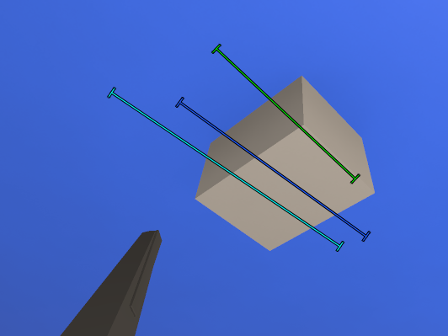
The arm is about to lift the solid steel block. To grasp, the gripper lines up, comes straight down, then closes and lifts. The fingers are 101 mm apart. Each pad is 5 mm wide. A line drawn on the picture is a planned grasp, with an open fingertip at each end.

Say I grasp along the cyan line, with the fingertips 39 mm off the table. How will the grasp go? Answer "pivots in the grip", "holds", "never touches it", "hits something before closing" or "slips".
never touches it
